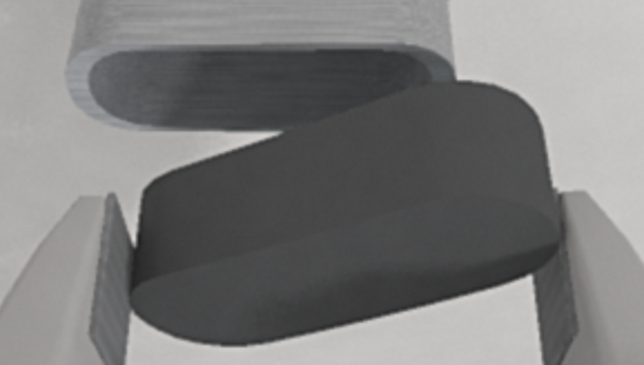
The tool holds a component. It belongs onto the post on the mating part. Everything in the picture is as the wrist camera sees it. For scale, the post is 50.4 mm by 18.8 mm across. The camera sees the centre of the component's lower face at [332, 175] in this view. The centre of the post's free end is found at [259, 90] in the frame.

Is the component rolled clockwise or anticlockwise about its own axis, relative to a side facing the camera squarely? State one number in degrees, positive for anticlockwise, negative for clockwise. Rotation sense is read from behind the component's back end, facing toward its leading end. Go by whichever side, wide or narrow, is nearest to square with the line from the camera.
+30

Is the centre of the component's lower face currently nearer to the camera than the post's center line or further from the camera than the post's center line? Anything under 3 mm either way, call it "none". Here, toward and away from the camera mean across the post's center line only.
further

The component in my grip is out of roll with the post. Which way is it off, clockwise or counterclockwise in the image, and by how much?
Counterclockwise, by 30°.

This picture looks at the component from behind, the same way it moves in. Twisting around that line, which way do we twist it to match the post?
Clockwise.

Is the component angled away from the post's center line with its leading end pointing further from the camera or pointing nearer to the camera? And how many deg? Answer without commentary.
0°

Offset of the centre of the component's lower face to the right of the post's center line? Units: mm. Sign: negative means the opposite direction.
+10

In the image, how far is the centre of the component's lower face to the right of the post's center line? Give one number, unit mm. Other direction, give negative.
+10

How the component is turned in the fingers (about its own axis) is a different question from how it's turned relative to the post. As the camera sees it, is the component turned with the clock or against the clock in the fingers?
against

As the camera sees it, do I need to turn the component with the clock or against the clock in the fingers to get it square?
with
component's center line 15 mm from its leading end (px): [333, 281]
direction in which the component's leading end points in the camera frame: [0.02, -0.72, 0.70]
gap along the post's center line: 9 mm
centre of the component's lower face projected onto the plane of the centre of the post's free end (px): [332, 119]
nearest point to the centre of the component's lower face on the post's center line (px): [256, 147]
